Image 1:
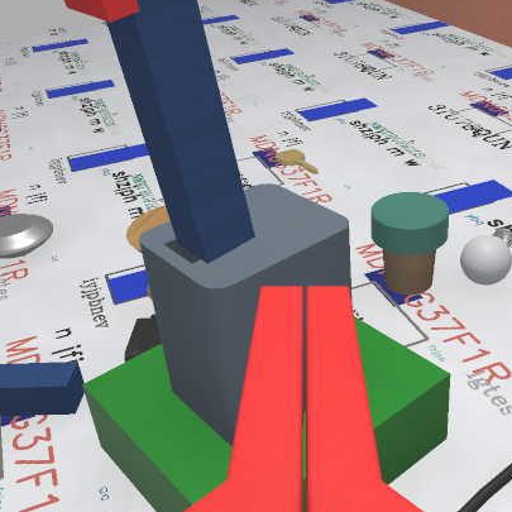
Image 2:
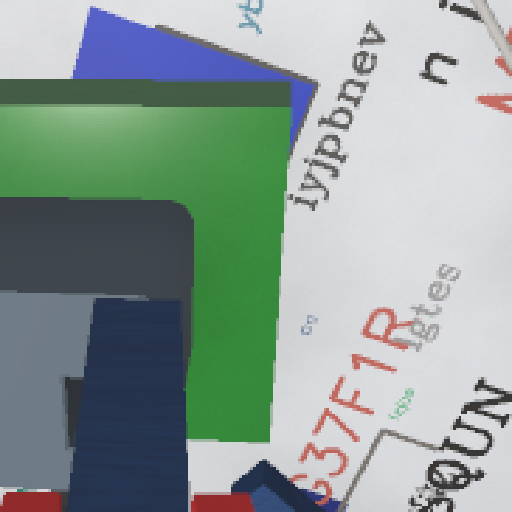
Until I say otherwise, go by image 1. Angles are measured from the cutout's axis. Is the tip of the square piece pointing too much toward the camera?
No

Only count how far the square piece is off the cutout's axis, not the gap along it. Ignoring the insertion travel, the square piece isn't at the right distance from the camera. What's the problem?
It's too close to the camera.

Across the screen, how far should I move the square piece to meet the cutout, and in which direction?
4.9 mm to the left

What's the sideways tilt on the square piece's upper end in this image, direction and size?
Left, 6.1°
